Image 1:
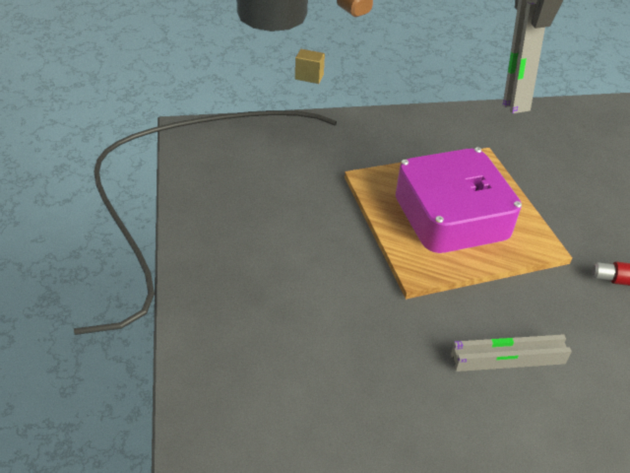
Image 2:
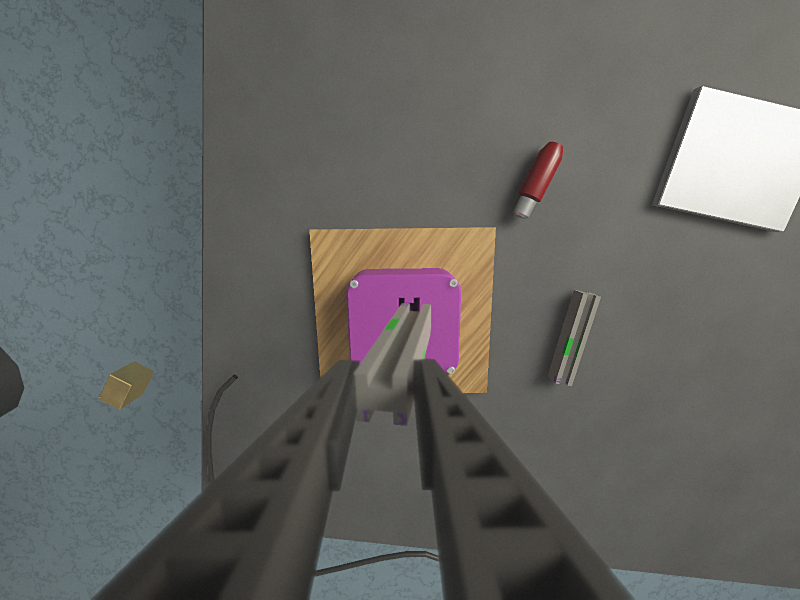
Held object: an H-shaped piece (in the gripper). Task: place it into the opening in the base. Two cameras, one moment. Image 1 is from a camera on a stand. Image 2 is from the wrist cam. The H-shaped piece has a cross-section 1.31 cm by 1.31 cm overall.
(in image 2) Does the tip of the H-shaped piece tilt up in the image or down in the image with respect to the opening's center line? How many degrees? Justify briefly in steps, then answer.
Tip at (416, 318)
50 mm back along its center line: (396, 364)
If it were straight, that would be at (424, 364)
The difference has a component of 0.5 px down in the image
At about 3.04 px/mm, that's 0.5 / 3.04 = 0.2 mm
Its rear end leans asin(0.2 / 50) = 0° that way
Answer: 0°
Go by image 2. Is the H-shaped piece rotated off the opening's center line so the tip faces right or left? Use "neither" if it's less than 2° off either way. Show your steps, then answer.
Tip at (416, 318)
50 mm back along its center line: (396, 364)
If it were straight, that would be at (424, 364)
The difference has a component of 28.7 px left
At about 3.28 px/mm, that's 28.7 / 3.28 = 8.8 mm
Its rear end leans asin(8.8 / 50) = 10° that way, so its tip points right
Answer: right
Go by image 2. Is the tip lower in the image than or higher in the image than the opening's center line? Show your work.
Tip at (416, 318), opening at (408, 308)
Gap along the axis ≈ 64.3 mm
Pushed straight in, it lands at (411, 289)
Its miss has a component of 19.1 px up in the image
Scale that way ≈ 1.51 px/mm
Offset = 19.1 / 1.51 = 12.6 mm
Answer: higher
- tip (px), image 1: (516, 107)
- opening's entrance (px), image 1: (478, 183)
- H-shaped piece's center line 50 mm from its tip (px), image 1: (528, 33)
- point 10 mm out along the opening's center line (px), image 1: (481, 172)
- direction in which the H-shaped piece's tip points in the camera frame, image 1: [0.01, 0.81, 0.58]
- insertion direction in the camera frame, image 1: [-0.04, 0.70, 0.71]
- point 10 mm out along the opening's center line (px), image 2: (409, 312)
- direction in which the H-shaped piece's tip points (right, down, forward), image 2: [0.17, -0.23, 0.96]
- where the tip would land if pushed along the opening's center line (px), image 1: (494, 181)
